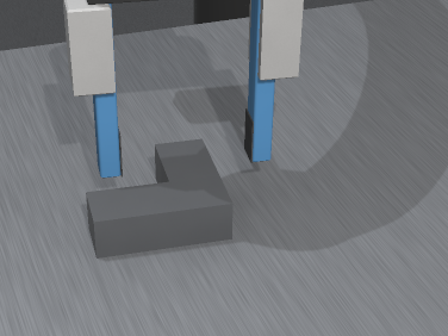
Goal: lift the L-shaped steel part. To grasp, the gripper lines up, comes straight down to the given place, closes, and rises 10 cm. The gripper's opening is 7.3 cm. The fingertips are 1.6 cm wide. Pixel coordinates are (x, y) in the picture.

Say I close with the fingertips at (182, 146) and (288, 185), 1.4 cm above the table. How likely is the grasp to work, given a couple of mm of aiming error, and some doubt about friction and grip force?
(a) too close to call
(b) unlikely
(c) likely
b
